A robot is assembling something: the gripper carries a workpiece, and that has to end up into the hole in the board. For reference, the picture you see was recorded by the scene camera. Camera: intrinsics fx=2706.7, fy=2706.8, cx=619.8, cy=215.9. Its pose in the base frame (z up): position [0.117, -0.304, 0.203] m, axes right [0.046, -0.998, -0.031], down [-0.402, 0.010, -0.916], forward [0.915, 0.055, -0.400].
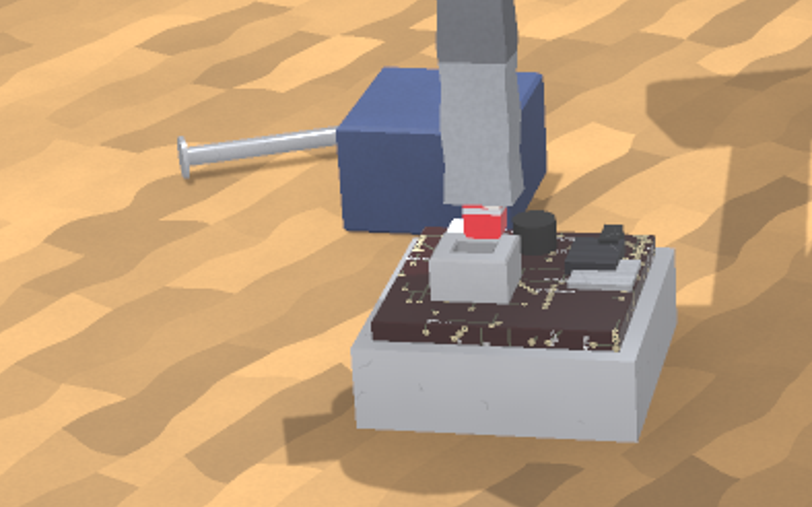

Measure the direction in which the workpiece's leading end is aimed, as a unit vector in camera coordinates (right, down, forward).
[0.03, 0.95, 0.32]
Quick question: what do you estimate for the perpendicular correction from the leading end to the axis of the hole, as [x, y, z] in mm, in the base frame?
[8.5, 2.9, 0.0]
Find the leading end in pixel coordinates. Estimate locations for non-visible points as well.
[485, 235]
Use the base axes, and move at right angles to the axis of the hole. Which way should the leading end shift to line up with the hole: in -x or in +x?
+x
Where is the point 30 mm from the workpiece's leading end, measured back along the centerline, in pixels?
[477, 49]
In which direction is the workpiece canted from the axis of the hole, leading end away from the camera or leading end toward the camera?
toward
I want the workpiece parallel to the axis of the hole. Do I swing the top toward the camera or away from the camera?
toward
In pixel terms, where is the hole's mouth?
[474, 246]
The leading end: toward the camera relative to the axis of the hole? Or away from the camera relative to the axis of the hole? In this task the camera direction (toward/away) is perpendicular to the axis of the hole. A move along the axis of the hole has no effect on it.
toward
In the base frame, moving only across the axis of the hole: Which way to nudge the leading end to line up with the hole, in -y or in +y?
+y
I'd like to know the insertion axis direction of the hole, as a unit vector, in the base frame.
[0.00, 0.00, -1.00]
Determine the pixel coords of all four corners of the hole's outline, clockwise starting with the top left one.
[458, 239], [497, 240], [491, 253], [451, 251]
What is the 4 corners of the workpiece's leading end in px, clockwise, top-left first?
[472, 230], [504, 232], [498, 239], [467, 238]
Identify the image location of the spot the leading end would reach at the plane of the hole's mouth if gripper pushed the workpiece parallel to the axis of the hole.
[487, 268]
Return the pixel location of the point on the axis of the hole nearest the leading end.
[472, 213]
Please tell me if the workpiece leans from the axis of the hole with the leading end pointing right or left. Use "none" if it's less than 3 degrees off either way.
none
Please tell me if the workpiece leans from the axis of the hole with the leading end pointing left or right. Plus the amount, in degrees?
left, 1 degree
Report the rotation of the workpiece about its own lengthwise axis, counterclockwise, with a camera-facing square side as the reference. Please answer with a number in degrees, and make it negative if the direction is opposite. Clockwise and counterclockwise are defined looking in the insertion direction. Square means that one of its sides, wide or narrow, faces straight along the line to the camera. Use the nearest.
-14
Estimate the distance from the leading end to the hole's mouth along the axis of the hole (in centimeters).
0.6 cm
